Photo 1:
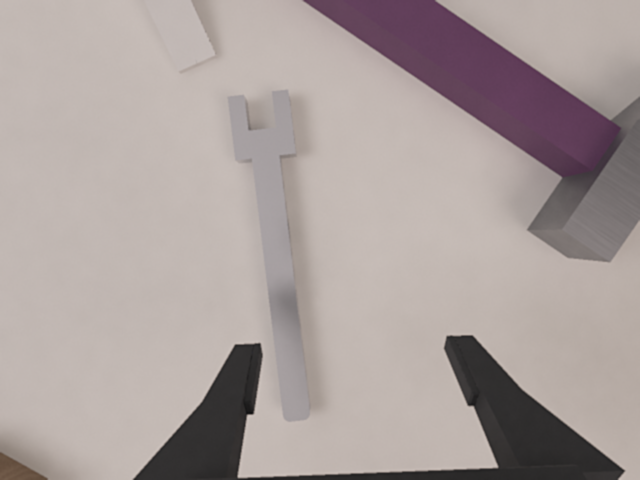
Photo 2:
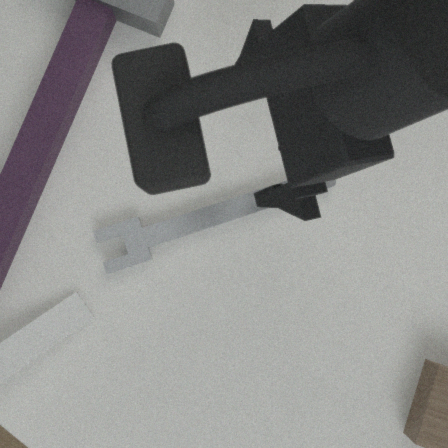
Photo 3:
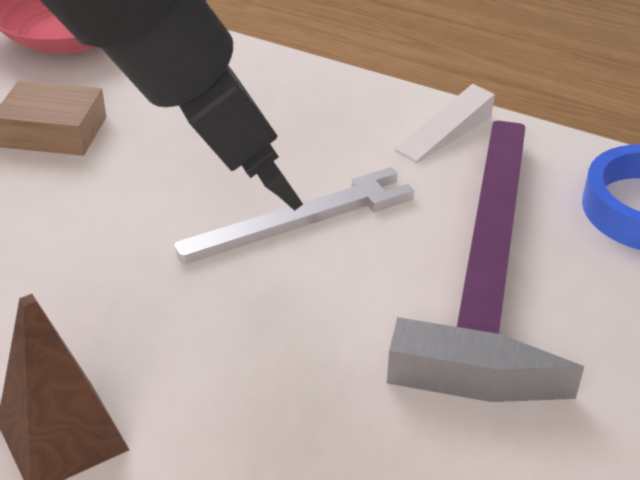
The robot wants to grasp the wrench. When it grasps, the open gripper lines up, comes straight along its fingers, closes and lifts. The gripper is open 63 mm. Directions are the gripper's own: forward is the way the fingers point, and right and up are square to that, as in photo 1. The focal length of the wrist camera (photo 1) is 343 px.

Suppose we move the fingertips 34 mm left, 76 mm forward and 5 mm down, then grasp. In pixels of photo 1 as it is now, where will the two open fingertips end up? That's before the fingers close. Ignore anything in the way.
(218, 246) and (334, 242)

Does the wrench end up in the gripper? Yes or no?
Yes

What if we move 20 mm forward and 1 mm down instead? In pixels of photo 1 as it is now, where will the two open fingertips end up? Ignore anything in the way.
(268, 310) and (427, 304)

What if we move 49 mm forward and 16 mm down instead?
(278, 292) and (406, 287)

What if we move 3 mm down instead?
(263, 353) and (443, 346)

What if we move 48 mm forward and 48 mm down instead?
(284, 339) and (401, 335)
